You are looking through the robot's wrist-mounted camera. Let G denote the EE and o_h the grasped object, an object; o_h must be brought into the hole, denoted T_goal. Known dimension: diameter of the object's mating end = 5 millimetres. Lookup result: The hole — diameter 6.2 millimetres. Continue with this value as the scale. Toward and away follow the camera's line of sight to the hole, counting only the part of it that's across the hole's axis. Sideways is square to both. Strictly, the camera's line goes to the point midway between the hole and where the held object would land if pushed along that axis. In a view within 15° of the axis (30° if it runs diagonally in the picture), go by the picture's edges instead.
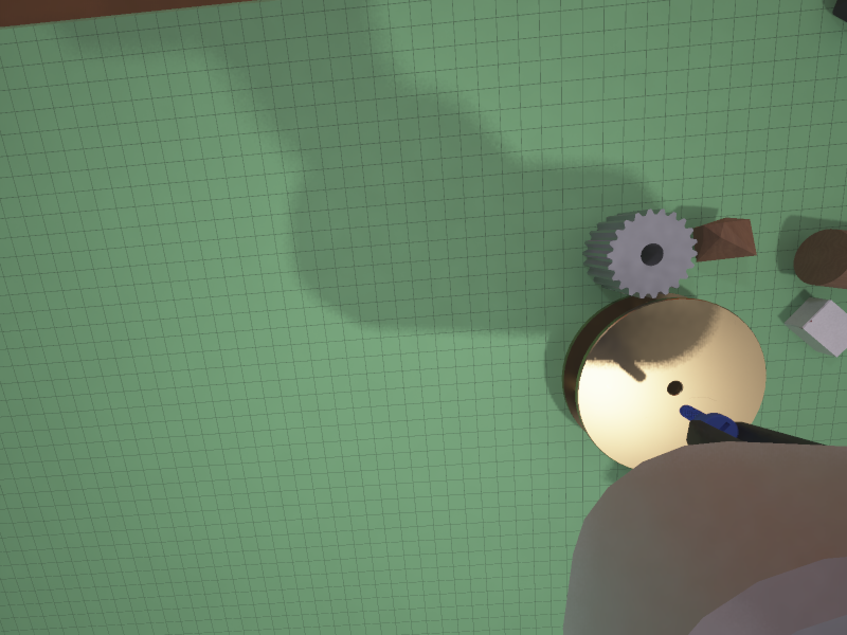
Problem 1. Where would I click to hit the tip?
(686, 411)

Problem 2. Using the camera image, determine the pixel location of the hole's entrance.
(675, 388)

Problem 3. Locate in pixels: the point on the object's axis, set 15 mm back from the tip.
(703, 420)

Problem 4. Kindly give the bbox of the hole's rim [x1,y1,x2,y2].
[667, 381, 682, 395]

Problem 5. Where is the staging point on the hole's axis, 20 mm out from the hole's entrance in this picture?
(709, 409)

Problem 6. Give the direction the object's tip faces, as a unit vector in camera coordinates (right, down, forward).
[0.29, 0.03, 0.96]

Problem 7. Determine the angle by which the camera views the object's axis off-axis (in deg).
21

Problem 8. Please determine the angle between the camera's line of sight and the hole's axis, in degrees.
39

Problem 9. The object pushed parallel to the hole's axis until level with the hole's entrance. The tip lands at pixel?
(658, 392)

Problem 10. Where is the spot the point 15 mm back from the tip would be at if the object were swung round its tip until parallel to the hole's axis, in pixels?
(716, 431)

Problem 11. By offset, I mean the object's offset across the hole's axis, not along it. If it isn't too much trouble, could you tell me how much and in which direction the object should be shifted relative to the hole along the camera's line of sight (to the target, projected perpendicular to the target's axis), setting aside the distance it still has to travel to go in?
4.6 mm away from the camera

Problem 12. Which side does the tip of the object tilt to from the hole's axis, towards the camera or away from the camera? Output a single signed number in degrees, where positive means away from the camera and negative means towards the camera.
20

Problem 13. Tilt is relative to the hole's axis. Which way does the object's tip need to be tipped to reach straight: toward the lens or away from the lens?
Toward the lens, by 20°.

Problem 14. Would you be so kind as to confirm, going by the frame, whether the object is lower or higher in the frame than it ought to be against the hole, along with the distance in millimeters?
Lower, 5.2 mm
